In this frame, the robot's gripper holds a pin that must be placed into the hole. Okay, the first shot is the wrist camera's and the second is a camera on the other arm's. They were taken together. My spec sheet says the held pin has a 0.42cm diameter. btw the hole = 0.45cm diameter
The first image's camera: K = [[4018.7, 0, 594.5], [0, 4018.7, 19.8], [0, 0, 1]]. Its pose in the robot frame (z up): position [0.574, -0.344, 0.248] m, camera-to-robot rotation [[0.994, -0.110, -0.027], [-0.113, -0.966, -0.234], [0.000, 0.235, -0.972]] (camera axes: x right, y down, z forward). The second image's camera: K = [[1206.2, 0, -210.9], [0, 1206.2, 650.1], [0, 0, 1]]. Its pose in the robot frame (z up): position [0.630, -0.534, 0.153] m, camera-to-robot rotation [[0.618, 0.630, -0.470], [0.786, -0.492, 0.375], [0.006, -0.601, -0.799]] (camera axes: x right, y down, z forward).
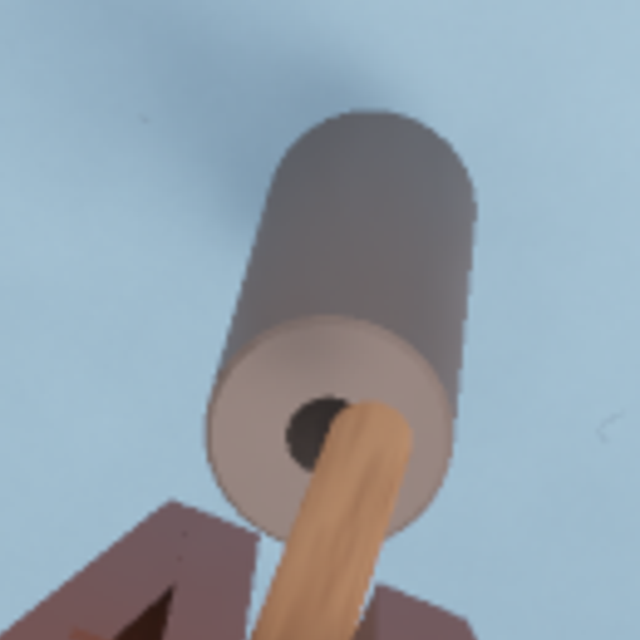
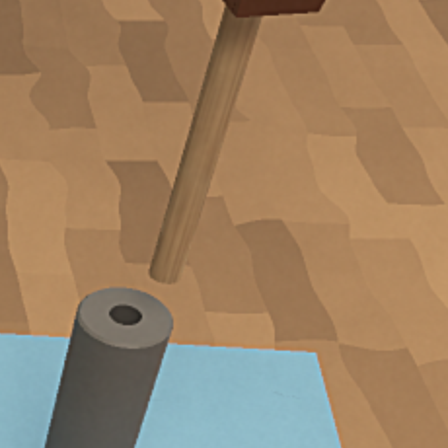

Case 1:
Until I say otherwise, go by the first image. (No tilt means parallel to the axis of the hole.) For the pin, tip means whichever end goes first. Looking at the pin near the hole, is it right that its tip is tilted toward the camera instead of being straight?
No

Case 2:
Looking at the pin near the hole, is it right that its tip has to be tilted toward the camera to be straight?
Yes

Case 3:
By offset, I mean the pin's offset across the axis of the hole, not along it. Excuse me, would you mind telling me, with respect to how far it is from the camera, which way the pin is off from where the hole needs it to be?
Too near the camera

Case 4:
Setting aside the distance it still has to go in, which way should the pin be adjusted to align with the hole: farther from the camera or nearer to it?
Farther

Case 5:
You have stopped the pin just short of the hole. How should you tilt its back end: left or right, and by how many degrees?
Right, 3.0°
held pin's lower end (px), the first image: [370, 441]
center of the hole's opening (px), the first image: [328, 437]
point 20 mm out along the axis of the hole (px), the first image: [301, 578]
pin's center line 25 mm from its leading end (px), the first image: [315, 600]
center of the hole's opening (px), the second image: [125, 315]
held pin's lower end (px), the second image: [164, 274]
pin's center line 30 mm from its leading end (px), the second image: [235, 39]
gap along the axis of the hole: 7.2 mm
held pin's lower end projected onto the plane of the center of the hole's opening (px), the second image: [151, 319]
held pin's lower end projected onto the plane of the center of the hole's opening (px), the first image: [377, 395]
